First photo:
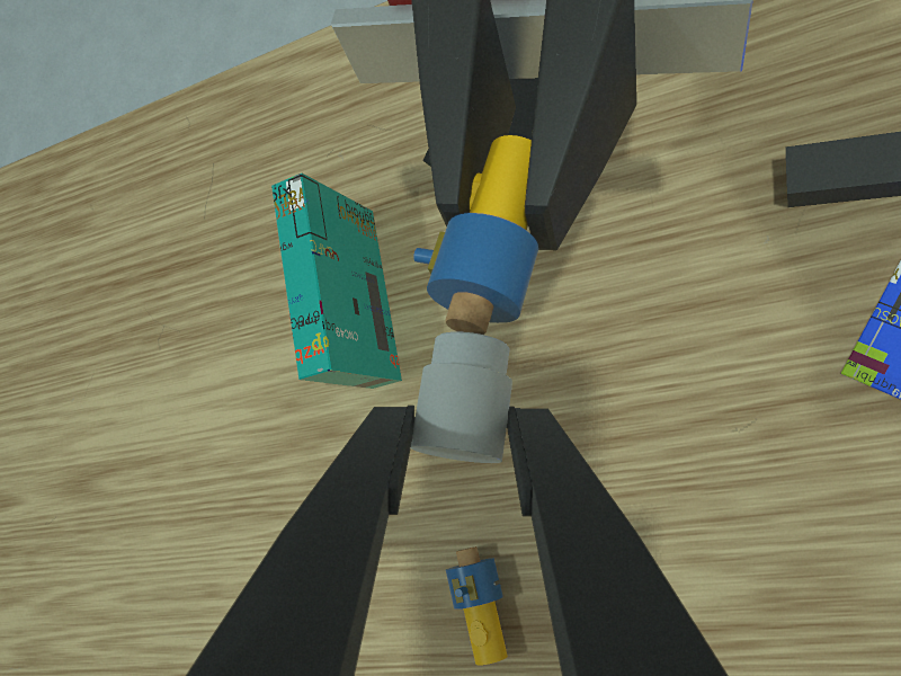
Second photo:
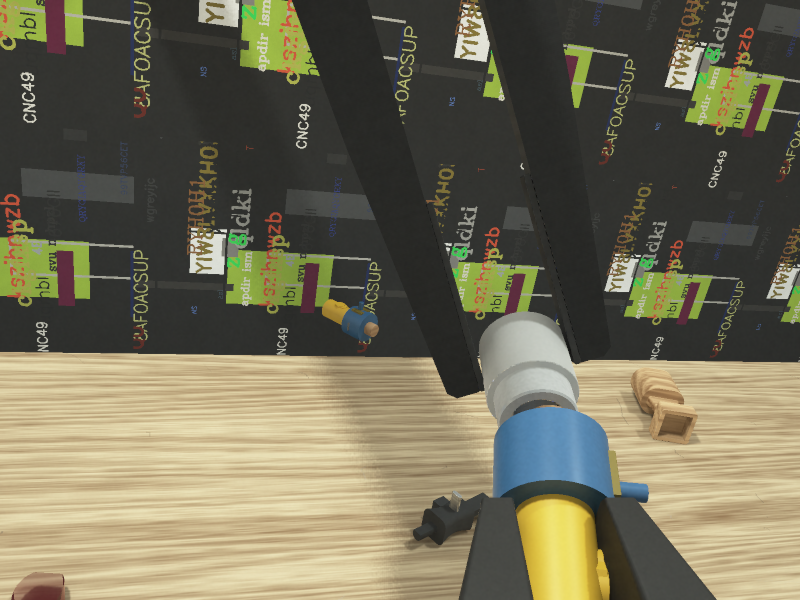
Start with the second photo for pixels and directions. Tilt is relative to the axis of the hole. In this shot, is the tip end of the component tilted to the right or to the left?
It's tilted to the right.
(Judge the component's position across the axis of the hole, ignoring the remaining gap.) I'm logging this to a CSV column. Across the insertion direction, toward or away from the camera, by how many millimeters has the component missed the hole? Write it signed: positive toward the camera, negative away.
2.1
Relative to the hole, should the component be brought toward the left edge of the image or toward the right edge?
It should be brought toward the left edge.
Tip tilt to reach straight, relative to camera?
3.3° away from the camera.
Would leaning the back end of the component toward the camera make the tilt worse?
No
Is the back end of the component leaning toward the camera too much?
No
